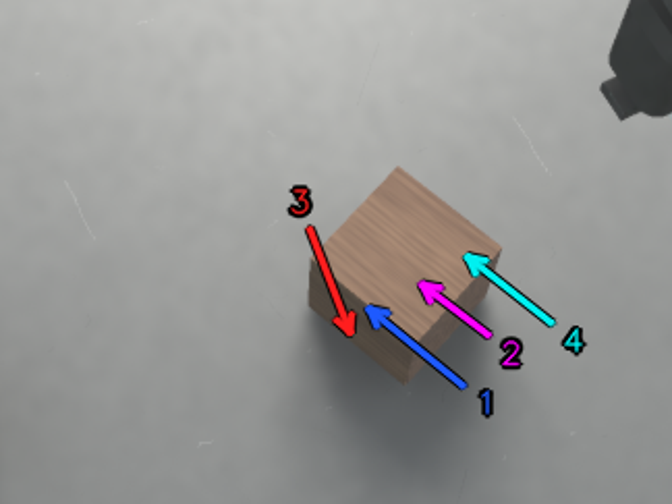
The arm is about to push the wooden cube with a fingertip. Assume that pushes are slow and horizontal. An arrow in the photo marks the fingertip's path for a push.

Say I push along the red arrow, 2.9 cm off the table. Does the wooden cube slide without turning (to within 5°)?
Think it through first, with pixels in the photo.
The push goes from (309, 228) to (350, 332).
In the photo, it goes mostly down.
The center of mass is at (401, 277).
The push's line passes left of the center of mass.
Pushing down, left of the center of mass, turns it counterclockwise.
Answer: No.
